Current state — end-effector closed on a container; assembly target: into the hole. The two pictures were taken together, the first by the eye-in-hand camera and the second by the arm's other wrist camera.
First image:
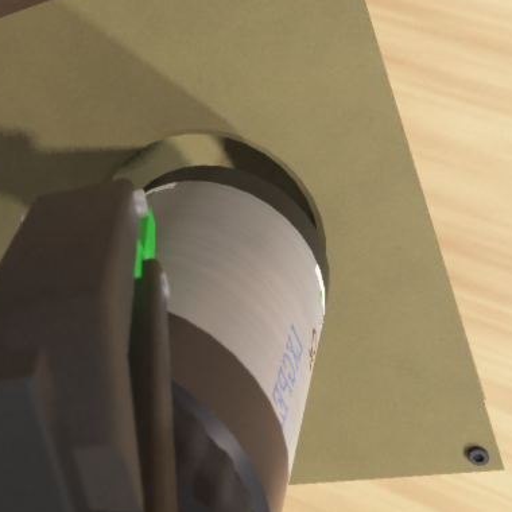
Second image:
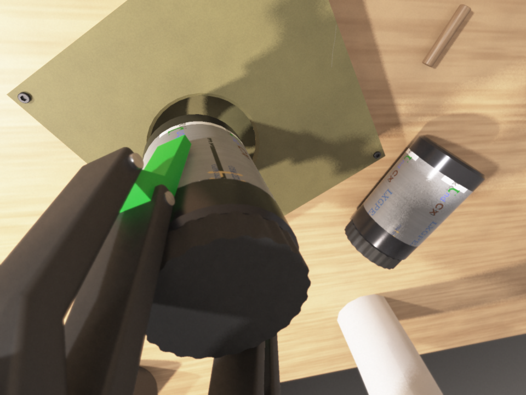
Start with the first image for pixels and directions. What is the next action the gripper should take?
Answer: Swing the container's rear end 3.1 degrees to the right and 3.4 degrees nearer to the camera, pivoting on its leading end. Move the container 6.4 mm to the left. Then push it straight in.
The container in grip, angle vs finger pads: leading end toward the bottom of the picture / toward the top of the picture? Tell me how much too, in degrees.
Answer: 0.0 degrees
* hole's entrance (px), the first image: (202, 241)
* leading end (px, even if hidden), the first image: (218, 262)
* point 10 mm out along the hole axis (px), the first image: (196, 255)
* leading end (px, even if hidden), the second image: (195, 162)
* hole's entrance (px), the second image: (205, 148)
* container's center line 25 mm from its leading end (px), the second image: (200, 183)
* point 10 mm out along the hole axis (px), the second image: (206, 156)
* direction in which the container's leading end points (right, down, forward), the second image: [-0.27, -0.52, 0.81]
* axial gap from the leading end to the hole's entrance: 13.4 mm
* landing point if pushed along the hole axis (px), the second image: (194, 151)
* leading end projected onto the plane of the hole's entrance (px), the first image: (225, 243)
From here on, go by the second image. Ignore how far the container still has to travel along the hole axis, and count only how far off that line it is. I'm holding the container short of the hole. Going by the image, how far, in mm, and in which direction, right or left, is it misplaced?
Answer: 6.6 mm, left
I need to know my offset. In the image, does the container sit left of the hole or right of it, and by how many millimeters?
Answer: Left of it, 6.6 mm
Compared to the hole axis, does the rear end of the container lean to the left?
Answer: no
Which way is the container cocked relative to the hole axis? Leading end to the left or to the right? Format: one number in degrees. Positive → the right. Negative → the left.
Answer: -3.5
